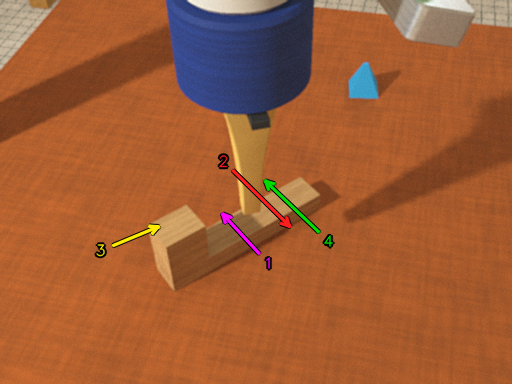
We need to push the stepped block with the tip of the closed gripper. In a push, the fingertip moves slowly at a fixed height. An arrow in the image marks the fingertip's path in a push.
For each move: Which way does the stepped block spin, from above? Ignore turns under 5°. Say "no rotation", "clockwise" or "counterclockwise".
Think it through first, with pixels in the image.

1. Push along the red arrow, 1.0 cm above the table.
Center of mass: [221, 234]
Path: [233, 170] to [289, 226]
Looking along the push, its line passes 5.5 cm left of the center of mass.
Pushing on the left turns it clockwise.
Answer: clockwise
